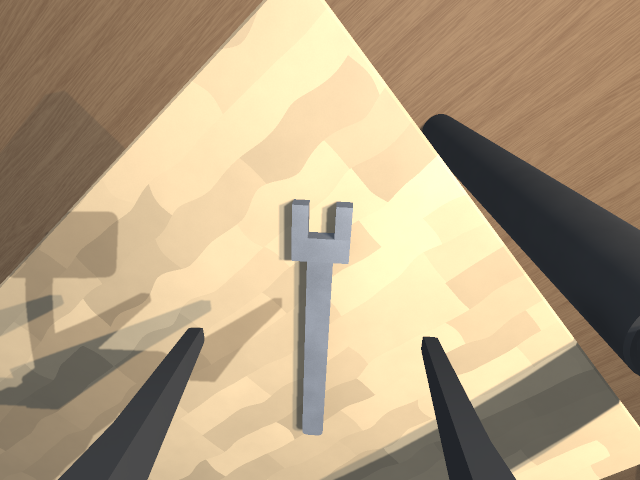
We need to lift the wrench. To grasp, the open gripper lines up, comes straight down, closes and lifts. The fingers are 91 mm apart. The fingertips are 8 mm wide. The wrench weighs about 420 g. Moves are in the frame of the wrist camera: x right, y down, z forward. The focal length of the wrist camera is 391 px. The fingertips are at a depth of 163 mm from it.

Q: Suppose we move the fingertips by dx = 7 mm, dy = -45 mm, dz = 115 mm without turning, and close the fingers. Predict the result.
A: It swings in the fingers, since they grip too far from its center of mass.

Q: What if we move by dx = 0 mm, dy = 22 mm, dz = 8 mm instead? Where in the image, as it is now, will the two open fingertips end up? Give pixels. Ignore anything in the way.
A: (209, 378) and (416, 387)

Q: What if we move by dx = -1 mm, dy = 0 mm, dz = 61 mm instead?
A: (232, 308) and (391, 314)

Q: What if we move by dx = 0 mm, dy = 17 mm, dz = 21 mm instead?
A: (216, 359) and (410, 367)

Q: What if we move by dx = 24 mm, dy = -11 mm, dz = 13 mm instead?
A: (263, 303) and (467, 310)

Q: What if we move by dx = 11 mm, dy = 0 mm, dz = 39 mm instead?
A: (248, 315) and (424, 322)

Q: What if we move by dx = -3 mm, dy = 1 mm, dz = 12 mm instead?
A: (204, 329) and (407, 337)

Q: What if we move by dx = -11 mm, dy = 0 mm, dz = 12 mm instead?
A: (188, 327) and (390, 335)

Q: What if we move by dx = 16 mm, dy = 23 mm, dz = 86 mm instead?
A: (268, 337) and (411, 342)
